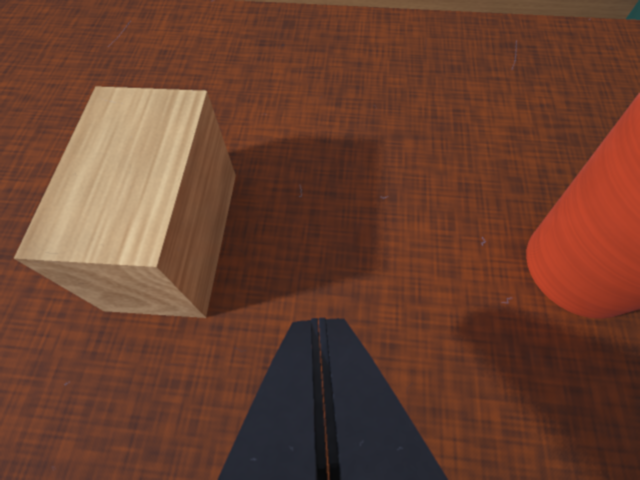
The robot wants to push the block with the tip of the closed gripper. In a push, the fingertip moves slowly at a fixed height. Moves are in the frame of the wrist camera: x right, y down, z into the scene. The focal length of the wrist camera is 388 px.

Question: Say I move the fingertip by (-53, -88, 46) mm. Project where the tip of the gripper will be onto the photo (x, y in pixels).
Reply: (181, 71)

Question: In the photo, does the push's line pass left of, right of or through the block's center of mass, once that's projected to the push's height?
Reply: Right of it

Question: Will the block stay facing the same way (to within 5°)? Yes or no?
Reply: No

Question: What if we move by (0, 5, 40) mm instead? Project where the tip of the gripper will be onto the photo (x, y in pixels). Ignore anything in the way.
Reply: (319, 319)

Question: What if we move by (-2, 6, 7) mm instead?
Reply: (312, 344)

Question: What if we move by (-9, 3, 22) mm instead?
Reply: (289, 324)

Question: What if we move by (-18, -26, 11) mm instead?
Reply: (258, 230)

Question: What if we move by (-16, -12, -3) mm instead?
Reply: (257, 284)

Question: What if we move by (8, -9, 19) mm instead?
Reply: (345, 286)

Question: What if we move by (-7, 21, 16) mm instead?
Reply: (297, 388)
